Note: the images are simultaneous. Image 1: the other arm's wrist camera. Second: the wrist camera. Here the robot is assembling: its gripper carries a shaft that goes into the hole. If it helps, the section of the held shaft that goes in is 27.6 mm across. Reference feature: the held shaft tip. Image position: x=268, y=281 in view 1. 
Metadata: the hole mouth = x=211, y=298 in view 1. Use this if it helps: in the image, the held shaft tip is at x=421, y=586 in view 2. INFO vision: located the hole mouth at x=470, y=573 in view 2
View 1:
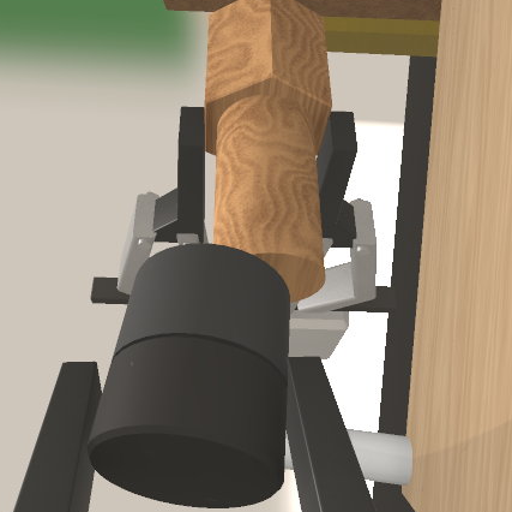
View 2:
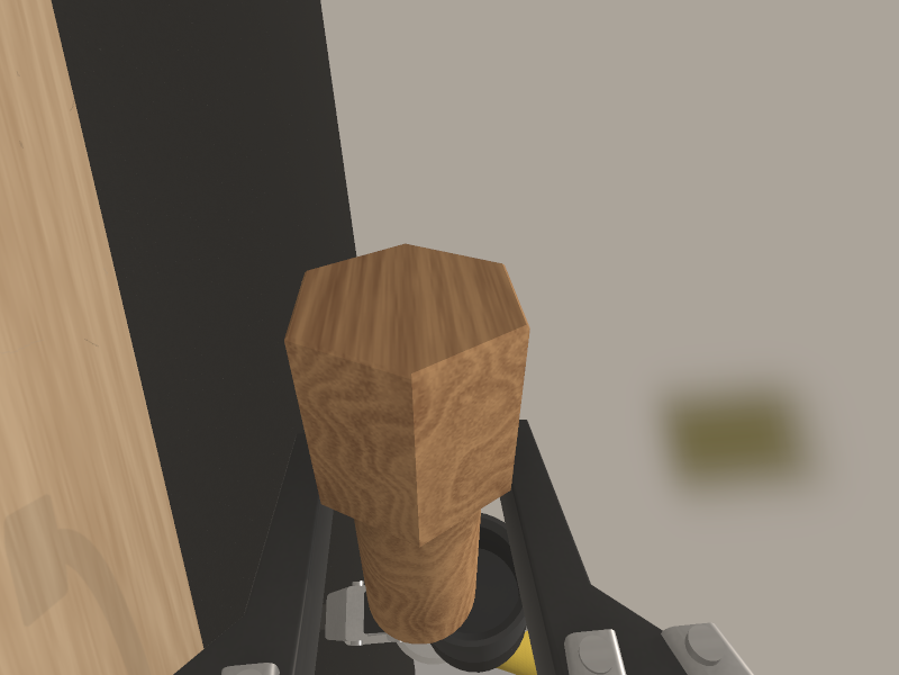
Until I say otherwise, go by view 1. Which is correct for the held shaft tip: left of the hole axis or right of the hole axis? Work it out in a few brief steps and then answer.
Tip at x=268, y=281, hole at x=211, y=298
Gap along the axis ≈ 10.9 mm
Pushed straight in, it lands at x=265, y=317
Its miss has a component of 55.8 px right
Scale that way ≈ 4.38 px/mm
Offset = 55.8 / 4.38 = 12.7 mm
=> right

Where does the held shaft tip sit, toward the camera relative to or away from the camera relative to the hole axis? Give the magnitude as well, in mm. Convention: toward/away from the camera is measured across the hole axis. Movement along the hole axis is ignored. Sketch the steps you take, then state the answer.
View 1: tip at x=268, y=281, hole at x=211, y=298
View 2: tip at x=421, y=586, hole at x=470, y=573
Let g be the gap along the axis, d the offset away from view 1's camera, and s the offset to the right in view 1
s ≈ 12.7 mm
In view 1 it looks 6.2 mm out along the axis: 0.79 g - 0.61 d + 0.04 s = 6.2
In view 2 it looks -1.5 mm out along the axis: 0.28 g - 0.96 d = -1.5
Solving: g = 10.9 mm, d = 4.7 mm
=> 4.7 mm away

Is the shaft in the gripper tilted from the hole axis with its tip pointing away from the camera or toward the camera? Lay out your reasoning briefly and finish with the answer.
Tip at x=268, y=281
50 mm back along its center line: x=264, y=127
If it were straight, that would be at x=277, y=157
The difference has a component of 31.2 px toward the camera
At about 2.86 px/mm, that's 31.2 / 2.86 = 10.9 mm
Its back end leans asin(10.9 / 50) = 13° that way, so its tip points away from the camera
=> away

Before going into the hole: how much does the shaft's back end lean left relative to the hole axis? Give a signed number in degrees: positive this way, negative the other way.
6
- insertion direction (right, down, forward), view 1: [-0.12, 0.75, -0.65]
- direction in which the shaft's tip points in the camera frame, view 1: [-0.03, 0.88, -0.47]
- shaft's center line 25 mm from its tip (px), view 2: x=418, y=527
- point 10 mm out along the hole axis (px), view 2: x=468, y=561
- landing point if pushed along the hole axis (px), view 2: x=426, y=598
